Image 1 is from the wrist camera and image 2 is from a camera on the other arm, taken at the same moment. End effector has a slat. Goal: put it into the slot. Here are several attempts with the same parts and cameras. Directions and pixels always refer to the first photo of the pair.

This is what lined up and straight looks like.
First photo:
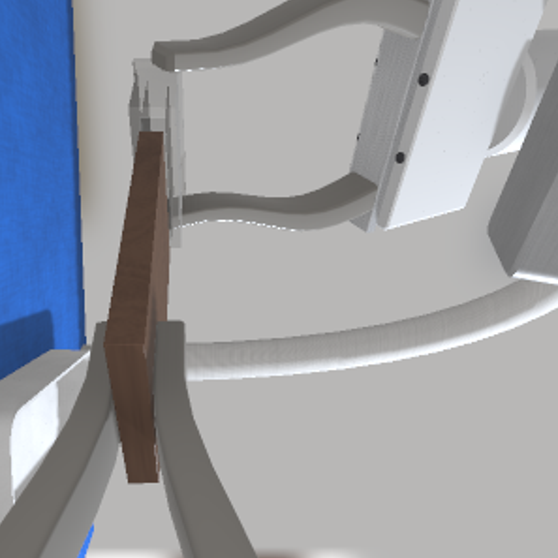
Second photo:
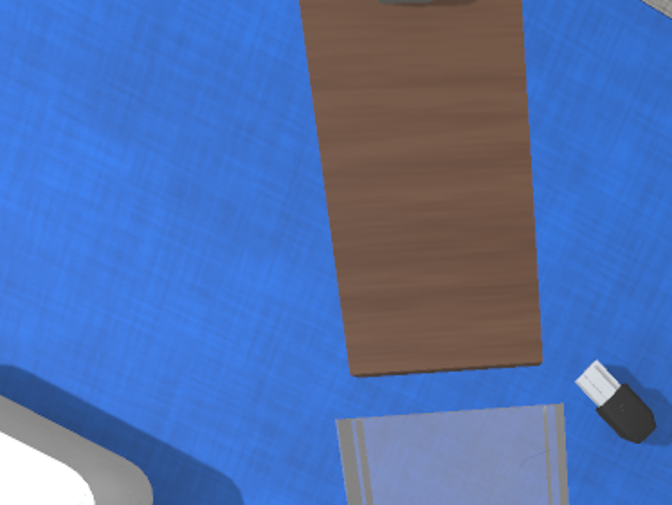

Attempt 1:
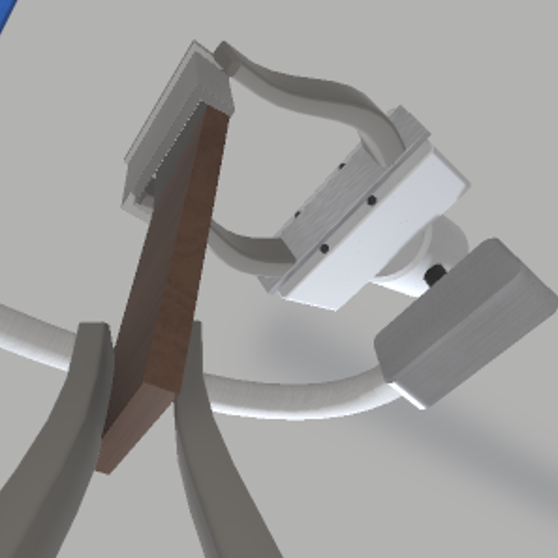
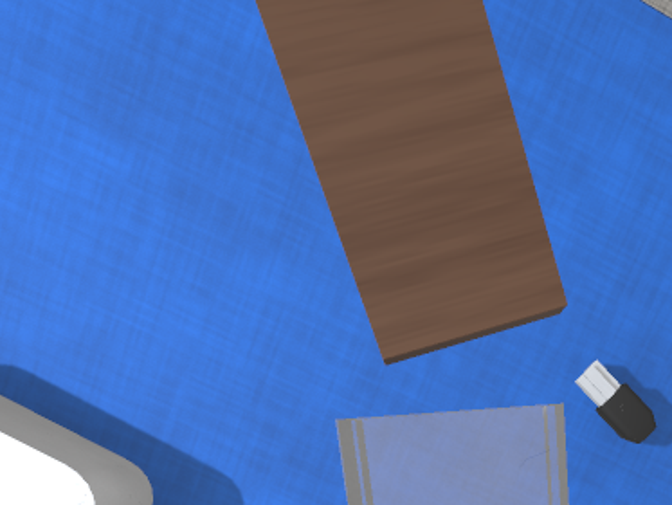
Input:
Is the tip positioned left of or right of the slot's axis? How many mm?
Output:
right, 4.2 mm
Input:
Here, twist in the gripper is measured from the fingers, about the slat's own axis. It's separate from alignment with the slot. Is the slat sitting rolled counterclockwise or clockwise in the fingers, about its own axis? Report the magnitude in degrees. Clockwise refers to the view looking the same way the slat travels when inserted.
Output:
clockwise, 25°
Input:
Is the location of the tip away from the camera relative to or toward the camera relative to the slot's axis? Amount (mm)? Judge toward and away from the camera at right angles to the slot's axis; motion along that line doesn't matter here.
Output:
toward, 5.3 mm
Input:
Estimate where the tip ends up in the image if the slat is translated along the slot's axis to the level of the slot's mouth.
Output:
(187, 146)
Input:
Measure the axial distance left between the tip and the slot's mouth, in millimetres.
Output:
15.7 mm

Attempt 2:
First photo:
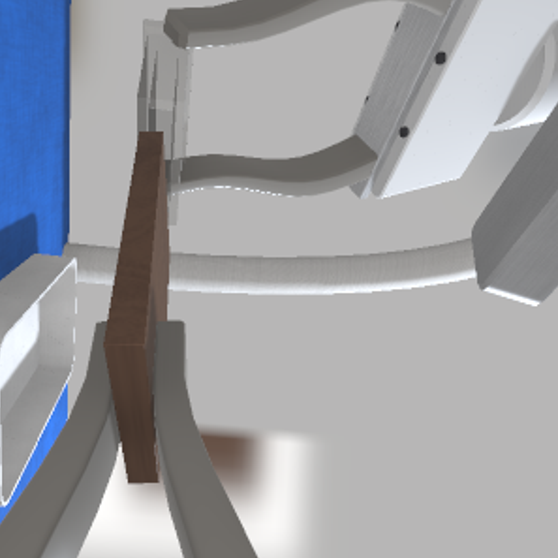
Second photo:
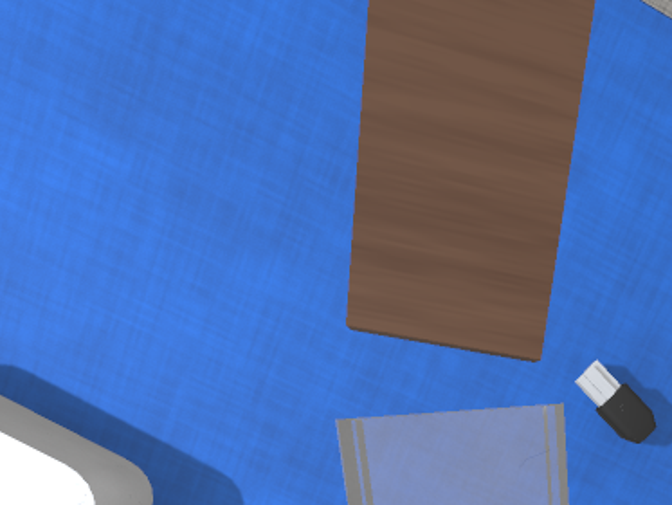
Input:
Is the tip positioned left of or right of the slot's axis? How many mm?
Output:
0.0 mm
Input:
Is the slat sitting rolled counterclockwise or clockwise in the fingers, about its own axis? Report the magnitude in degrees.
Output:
0°
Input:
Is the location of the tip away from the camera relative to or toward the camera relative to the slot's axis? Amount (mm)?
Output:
toward, 0.1 mm
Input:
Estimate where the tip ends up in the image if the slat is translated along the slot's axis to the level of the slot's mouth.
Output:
(159, 168)
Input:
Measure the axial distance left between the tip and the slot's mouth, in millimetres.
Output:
14.2 mm
